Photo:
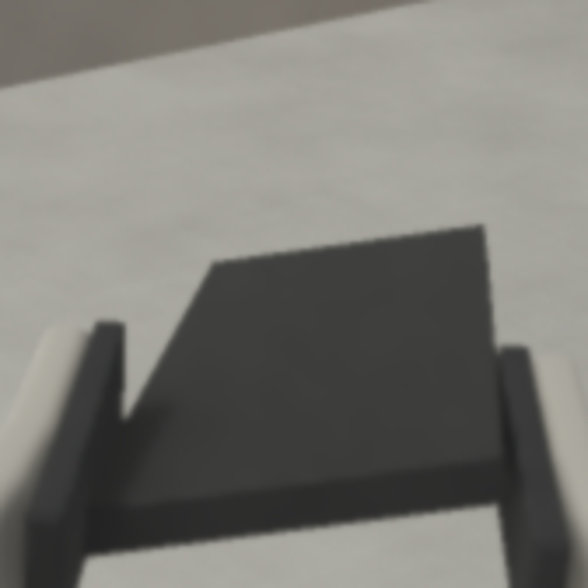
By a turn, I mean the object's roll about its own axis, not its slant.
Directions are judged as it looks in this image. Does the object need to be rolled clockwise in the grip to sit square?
yes
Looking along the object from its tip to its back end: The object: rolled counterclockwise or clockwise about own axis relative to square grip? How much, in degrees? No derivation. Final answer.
clockwise, 12°
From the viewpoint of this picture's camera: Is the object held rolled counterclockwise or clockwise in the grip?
counterclockwise
